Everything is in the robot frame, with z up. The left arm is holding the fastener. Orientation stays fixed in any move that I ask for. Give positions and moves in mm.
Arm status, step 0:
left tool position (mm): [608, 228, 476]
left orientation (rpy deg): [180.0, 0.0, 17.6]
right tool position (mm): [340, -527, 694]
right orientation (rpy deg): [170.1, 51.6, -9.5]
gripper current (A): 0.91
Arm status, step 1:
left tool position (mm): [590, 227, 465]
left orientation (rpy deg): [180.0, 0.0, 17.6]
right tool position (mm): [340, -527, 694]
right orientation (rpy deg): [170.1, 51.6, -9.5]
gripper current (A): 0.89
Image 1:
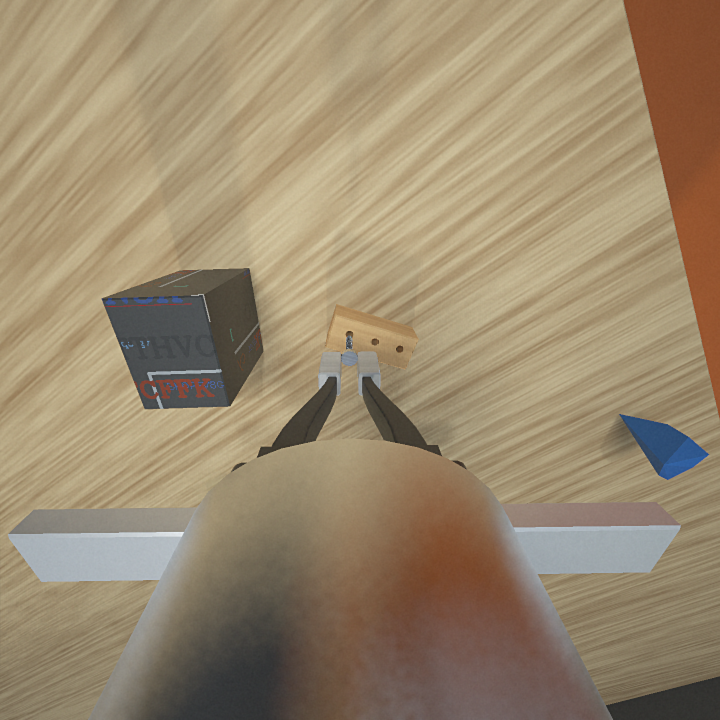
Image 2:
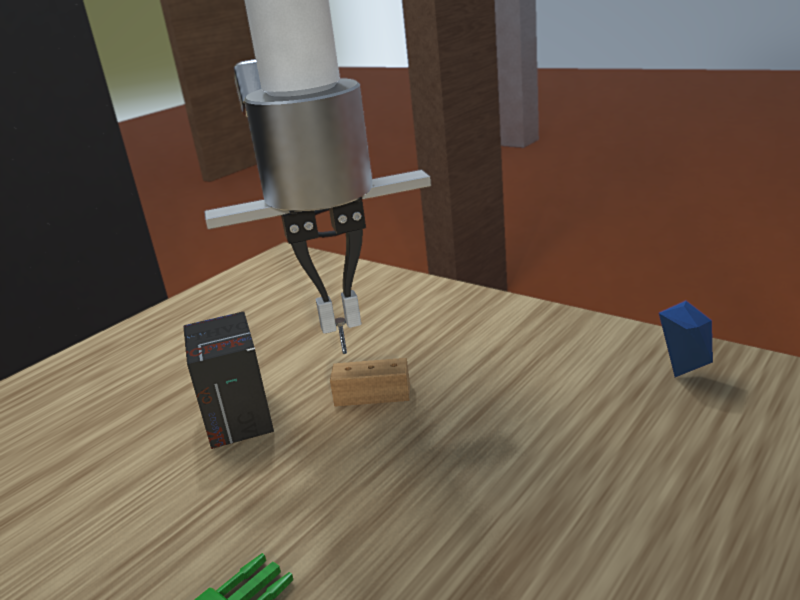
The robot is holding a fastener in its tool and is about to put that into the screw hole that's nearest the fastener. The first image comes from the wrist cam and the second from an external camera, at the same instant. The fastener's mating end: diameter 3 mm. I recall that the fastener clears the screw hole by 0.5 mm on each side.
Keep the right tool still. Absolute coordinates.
[340, -527, 694]
